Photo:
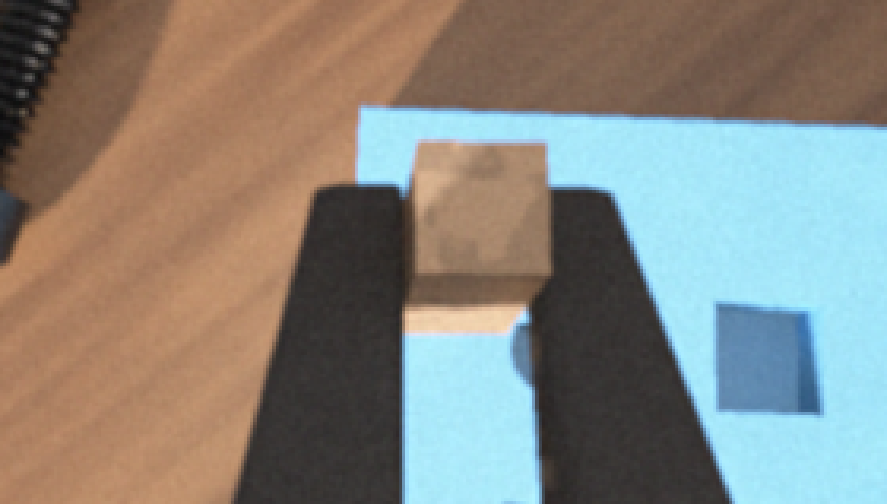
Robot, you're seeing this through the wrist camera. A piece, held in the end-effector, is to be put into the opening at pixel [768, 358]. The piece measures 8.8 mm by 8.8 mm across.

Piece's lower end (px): [451, 279]
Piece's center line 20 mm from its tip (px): [469, 238]
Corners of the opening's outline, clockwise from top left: [714, 301], [821, 305], [823, 416], [715, 412]
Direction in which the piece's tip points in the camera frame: [-0.05, 0.33, 0.94]
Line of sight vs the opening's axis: 11°
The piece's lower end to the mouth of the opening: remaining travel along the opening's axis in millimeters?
Can't tell exactly from nearly end-on: about 6 to 26 mm. A side view would settle it.
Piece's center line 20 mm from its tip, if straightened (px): [461, 259]
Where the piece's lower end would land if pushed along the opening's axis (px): [443, 298]
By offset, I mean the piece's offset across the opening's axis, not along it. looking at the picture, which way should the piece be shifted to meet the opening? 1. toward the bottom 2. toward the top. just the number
1
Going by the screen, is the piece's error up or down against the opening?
The error is up on the screen.
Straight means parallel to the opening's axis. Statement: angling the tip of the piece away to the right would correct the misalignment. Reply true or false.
true
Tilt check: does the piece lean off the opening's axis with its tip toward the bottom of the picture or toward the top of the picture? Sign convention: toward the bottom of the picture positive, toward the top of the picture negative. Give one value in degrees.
+4
